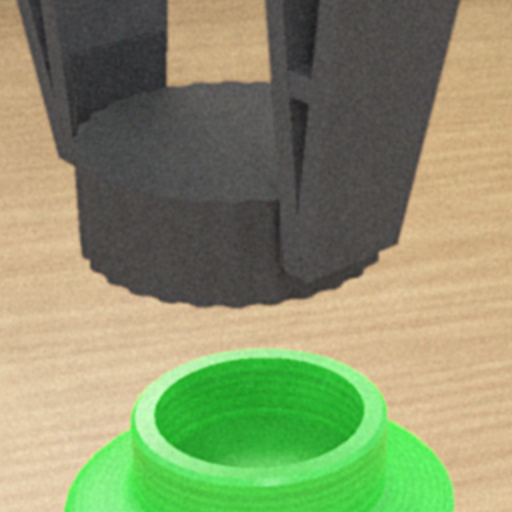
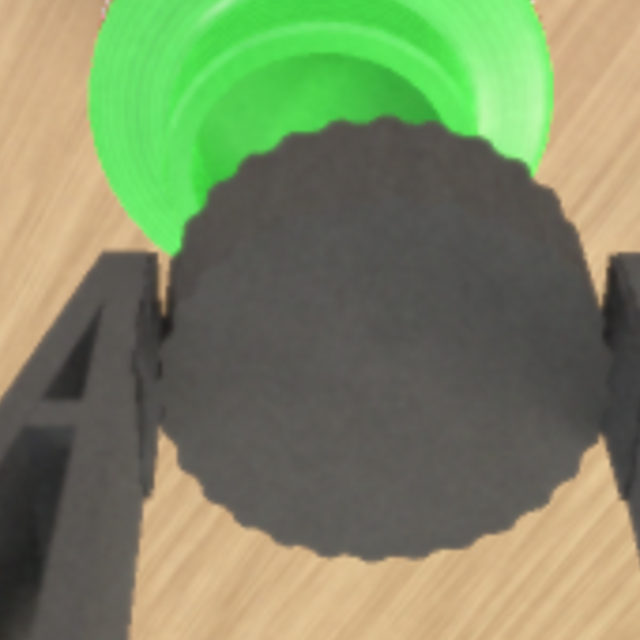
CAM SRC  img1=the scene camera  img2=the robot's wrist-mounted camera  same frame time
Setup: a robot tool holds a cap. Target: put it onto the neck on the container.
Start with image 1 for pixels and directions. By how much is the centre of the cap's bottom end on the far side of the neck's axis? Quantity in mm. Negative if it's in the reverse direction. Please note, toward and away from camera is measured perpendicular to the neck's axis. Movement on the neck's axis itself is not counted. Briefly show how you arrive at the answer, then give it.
Image 1: leading end at (235, 236), neck at (260, 409)
Image 2: leading end at (375, 303), neck at (321, 173)
Let g be the gap along the axis, d the offset away from image 1's camera, and s the offset to the right in image 1
s ≈ -2.8 mm
In image 1 it looks 23.5 mm out along the axis: 0.85 g + 0.53 d = 23.5
In image 2 it looks 4.9 mm across the axis (right is positive): 0.74 d - 0.68 s = 4.9
Solving: g = 25.1 mm, d = 4.0 mm
So: 4.0
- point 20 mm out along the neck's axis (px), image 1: (257, 283)
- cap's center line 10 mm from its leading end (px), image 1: (233, 168)
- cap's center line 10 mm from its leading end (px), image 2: (380, 364)
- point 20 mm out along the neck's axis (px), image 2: (324, 270)
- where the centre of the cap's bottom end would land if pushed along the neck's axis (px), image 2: (365, 177)
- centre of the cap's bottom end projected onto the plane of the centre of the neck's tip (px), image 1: (239, 395)
